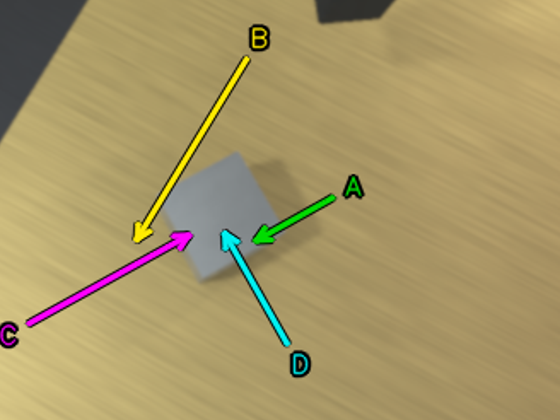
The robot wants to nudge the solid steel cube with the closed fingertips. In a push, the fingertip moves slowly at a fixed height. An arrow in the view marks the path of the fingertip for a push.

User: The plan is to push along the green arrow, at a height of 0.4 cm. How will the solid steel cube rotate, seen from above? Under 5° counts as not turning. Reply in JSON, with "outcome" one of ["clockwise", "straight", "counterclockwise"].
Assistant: {"outcome": "clockwise"}
